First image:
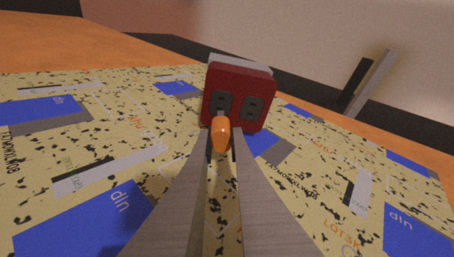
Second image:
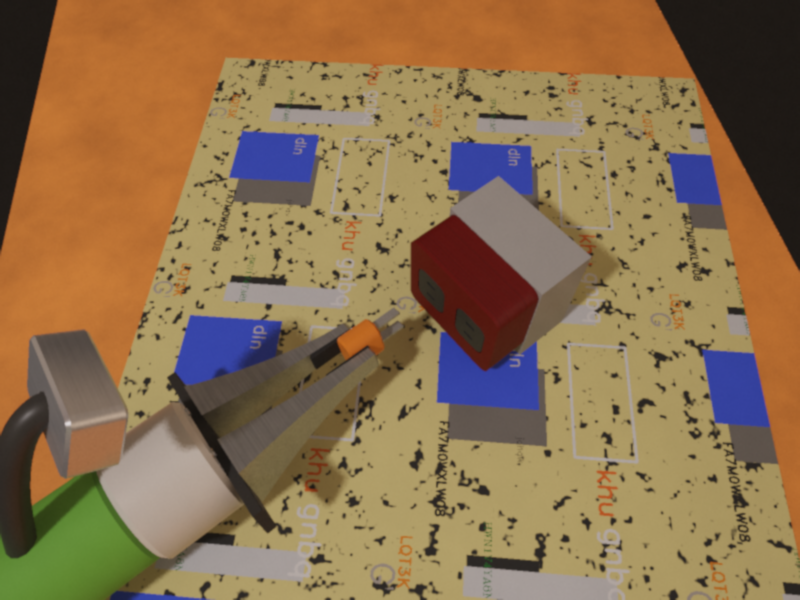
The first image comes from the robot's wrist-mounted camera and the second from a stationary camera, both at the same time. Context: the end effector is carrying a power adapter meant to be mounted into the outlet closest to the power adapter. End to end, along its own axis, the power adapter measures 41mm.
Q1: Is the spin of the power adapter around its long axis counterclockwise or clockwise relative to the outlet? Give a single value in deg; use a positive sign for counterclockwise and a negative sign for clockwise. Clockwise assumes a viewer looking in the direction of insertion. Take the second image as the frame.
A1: 16
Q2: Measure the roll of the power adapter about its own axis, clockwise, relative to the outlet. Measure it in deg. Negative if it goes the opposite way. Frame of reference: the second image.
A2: -16
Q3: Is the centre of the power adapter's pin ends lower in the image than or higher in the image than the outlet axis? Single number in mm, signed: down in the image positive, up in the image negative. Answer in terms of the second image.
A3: 1.5
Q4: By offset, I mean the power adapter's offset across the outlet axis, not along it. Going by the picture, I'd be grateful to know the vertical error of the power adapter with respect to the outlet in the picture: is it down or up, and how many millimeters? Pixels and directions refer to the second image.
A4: Down, 1.5 mm
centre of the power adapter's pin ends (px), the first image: [221, 116]
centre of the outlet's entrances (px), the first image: [220, 103]
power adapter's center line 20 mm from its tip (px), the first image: [221, 127]
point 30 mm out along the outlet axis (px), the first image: [220, 117]
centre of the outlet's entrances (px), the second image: [430, 291]
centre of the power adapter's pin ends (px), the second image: [399, 317]
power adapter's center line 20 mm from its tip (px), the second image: [373, 335]
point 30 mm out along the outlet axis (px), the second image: [394, 317]
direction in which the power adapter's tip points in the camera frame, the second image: [0.78, -0.55, 0.30]
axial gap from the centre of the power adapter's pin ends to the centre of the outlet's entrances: 26.9 mm
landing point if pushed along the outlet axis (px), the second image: [432, 293]
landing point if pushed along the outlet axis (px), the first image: [221, 104]
